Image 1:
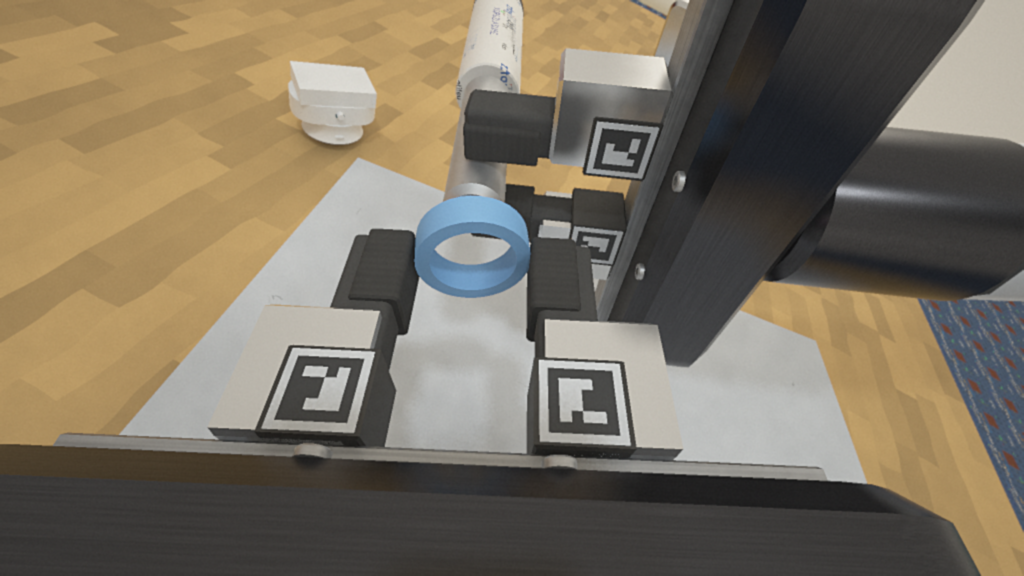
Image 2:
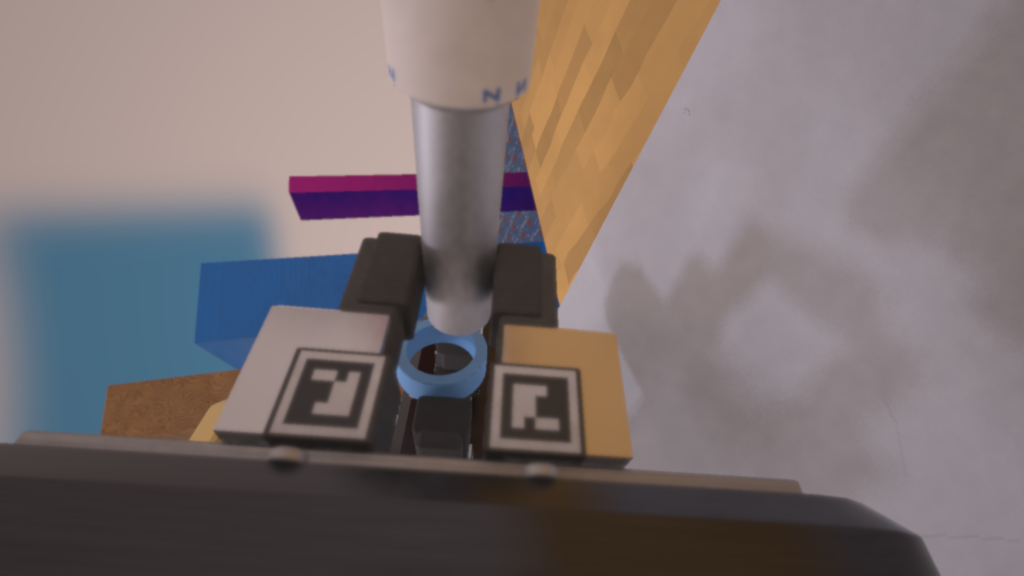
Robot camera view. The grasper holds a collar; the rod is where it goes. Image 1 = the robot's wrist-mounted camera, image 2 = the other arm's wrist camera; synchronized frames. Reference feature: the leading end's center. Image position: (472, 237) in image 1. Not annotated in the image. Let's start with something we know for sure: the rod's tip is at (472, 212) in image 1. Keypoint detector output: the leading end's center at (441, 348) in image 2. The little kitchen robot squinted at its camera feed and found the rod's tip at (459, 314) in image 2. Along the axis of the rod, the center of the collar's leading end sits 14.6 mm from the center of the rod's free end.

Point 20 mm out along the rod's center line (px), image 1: (465, 267)
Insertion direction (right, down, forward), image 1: [0.03, -0.79, 0.62]
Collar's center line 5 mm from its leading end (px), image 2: (441, 359)
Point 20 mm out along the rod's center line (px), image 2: (459, 356)
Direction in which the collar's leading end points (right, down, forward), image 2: [0.09, -0.77, -0.63]
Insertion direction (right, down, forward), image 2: [0.09, -0.68, -0.72]
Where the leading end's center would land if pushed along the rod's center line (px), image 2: (440, 317)
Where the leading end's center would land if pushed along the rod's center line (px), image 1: (477, 198)
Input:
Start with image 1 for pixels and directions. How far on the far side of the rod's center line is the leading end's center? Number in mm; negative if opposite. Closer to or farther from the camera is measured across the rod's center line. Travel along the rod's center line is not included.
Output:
-5.2
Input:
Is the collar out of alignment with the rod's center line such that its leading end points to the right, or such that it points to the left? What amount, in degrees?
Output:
Left, 7 deg
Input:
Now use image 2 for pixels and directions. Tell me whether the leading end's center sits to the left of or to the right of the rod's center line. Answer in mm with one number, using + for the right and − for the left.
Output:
-5.2
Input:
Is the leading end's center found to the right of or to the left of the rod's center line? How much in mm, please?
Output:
Left, 5.2 mm
